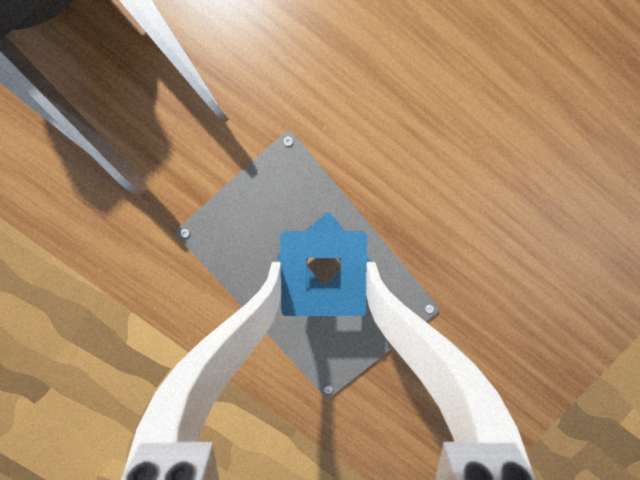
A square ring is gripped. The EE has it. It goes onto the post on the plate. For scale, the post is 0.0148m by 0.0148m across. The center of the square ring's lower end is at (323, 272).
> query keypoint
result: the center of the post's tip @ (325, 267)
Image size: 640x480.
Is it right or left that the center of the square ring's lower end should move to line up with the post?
right
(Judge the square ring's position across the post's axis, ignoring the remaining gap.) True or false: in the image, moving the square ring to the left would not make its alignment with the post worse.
False
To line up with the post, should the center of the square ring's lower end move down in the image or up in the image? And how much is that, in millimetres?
down, 0.5 mm
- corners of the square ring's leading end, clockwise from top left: (281, 230), (366, 230), (364, 312), (282, 312)
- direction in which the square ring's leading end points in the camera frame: [0.00, -0.14, 0.99]
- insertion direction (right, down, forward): [0.00, -0.14, 0.99]
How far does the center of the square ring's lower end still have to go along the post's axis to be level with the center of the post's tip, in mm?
Unclear when looking along the axis: probably 0 to 18 mm. A look from the side would help.
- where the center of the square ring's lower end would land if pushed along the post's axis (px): (323, 266)
